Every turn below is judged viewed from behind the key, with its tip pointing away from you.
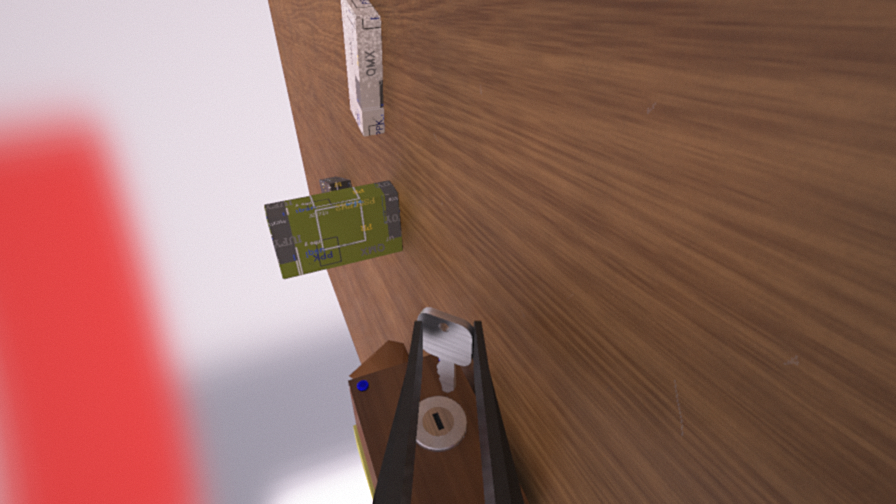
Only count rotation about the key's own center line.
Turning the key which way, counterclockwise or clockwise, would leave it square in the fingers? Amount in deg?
26.3 degrees counterclockwise
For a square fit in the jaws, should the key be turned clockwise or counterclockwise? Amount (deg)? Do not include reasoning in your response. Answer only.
26.3 degrees counterclockwise
